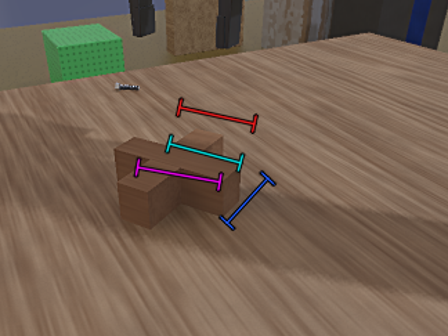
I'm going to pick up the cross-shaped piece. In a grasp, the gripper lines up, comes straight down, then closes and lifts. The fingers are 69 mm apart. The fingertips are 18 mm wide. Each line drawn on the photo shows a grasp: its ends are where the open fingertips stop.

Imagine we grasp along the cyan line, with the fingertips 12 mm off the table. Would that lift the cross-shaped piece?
Yes
